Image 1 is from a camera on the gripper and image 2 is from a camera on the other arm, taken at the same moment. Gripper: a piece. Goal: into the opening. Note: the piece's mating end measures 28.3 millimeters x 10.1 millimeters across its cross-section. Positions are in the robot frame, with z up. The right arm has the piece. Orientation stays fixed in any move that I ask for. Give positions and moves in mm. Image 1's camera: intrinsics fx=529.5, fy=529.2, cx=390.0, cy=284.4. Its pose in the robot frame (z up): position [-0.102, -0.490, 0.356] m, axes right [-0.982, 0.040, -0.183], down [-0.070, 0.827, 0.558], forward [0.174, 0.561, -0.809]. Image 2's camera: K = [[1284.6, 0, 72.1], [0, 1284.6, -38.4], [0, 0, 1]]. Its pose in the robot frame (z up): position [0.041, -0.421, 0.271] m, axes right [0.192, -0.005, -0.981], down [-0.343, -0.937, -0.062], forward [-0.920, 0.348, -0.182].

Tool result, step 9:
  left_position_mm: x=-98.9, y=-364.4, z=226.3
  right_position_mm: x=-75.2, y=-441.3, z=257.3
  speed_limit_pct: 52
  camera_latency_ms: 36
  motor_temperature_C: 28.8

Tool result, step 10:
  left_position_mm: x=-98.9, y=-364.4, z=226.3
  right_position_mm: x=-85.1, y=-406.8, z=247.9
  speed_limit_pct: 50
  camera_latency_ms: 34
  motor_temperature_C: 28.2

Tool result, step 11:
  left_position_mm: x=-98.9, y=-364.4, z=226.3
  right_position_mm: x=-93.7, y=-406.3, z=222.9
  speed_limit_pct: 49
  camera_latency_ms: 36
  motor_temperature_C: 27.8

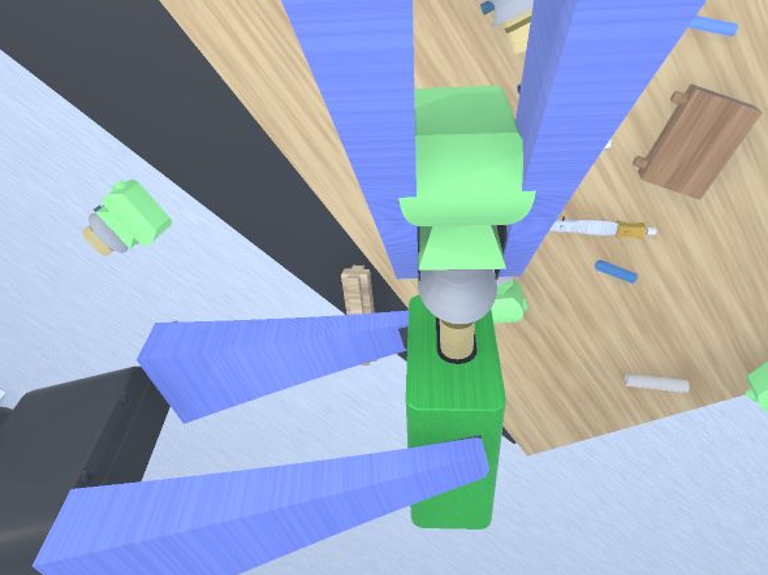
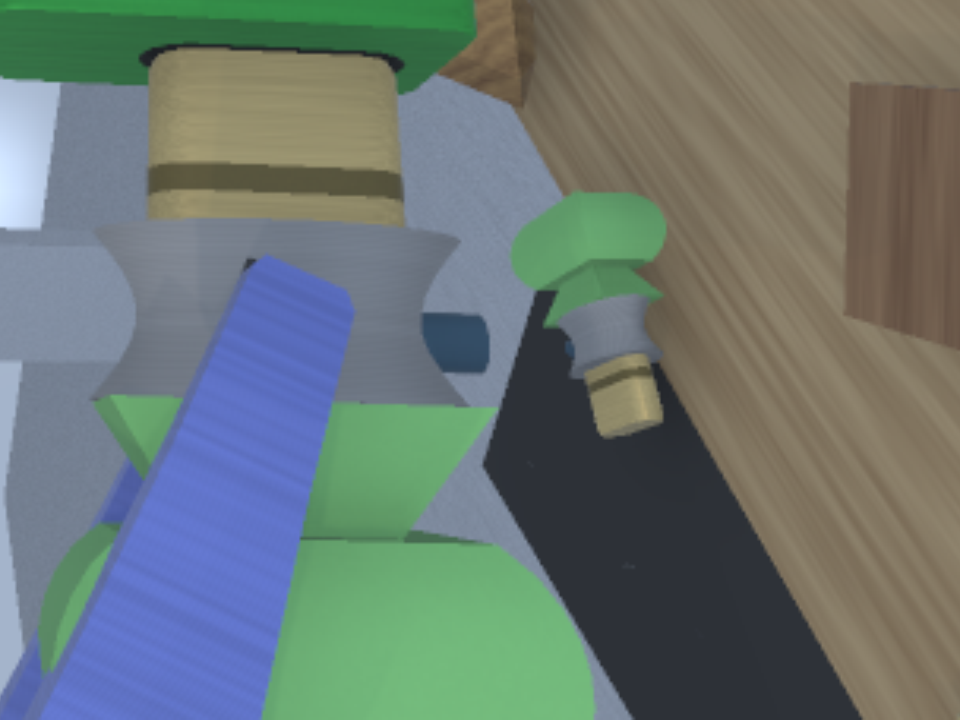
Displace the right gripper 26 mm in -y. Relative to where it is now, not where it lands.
x=0.0, y=-26.0, z=0.0
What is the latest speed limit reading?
49%
